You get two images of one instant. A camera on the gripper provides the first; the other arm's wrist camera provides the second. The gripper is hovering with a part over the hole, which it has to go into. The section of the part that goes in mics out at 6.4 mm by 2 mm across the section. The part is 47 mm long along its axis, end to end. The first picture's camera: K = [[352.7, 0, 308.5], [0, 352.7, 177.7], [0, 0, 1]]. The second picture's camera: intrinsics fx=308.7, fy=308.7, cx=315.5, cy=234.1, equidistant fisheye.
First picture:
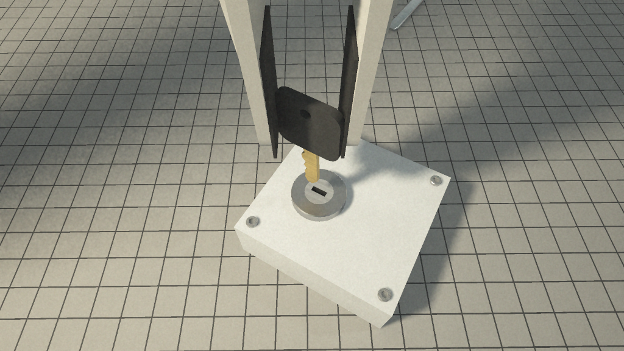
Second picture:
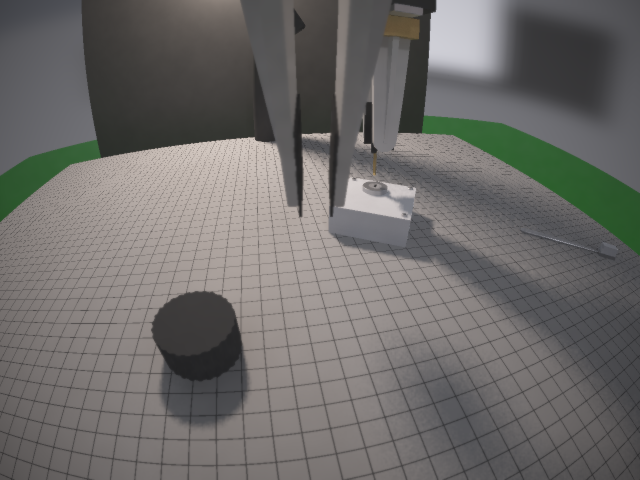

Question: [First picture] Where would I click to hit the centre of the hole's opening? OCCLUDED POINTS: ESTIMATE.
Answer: [319, 191]
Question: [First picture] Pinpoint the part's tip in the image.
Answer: [311, 180]
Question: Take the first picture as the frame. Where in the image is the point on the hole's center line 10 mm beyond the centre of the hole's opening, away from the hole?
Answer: [319, 179]
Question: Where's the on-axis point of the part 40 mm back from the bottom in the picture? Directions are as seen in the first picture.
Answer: [308, 115]
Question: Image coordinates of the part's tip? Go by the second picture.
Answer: [374, 175]
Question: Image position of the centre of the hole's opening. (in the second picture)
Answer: [375, 185]
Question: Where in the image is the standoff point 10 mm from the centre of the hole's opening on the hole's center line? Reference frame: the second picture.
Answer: [376, 176]
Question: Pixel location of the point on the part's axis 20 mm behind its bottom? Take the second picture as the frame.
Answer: [375, 154]
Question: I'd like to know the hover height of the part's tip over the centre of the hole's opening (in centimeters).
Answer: 0.97 cm
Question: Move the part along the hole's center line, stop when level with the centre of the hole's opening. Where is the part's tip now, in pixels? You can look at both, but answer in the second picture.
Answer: [373, 184]
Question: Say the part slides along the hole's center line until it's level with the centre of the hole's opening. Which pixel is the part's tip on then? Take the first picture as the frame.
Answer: [311, 192]
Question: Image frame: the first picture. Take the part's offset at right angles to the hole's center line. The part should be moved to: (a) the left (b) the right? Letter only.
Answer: b
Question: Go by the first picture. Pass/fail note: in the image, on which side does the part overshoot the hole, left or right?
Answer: Left
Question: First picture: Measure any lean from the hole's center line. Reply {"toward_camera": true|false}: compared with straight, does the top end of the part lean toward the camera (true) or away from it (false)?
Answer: {"toward_camera": true}
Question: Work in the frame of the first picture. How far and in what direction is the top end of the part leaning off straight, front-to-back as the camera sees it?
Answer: 2° toward the camera
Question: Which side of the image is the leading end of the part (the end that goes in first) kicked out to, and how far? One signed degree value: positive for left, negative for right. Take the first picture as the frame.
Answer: -2°
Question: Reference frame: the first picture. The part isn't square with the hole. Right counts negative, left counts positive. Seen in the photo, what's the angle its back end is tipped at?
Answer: 2°
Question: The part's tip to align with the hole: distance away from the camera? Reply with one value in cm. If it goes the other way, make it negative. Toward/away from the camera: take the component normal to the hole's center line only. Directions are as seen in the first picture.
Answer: 0.05
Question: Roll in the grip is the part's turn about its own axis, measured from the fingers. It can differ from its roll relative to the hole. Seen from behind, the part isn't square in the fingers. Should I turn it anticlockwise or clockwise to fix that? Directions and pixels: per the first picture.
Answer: anticlockwise
